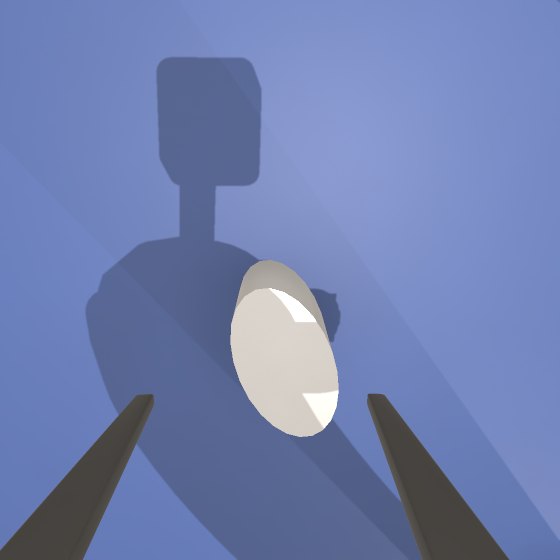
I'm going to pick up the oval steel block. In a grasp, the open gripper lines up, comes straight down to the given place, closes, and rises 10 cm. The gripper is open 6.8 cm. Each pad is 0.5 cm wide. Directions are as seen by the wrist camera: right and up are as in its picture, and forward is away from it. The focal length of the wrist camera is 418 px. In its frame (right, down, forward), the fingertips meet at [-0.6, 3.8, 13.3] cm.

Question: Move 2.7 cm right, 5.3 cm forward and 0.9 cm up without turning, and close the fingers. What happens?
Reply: A finger hits the oval steel block on the way in.

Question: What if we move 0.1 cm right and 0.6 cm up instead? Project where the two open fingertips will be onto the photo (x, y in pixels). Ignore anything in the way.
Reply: [157, 381] and [370, 381]
